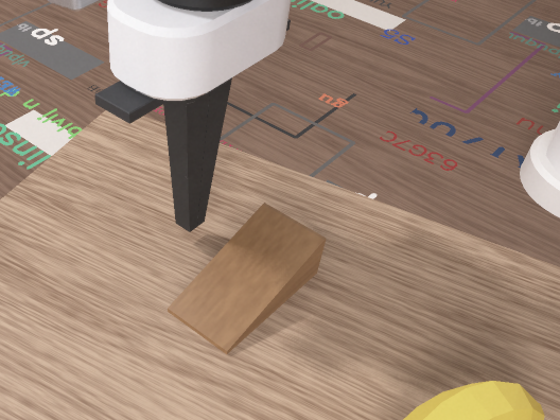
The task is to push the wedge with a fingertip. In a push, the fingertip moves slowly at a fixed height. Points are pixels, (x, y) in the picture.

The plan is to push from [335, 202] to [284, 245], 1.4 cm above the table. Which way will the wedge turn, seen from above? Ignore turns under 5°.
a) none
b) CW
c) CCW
a
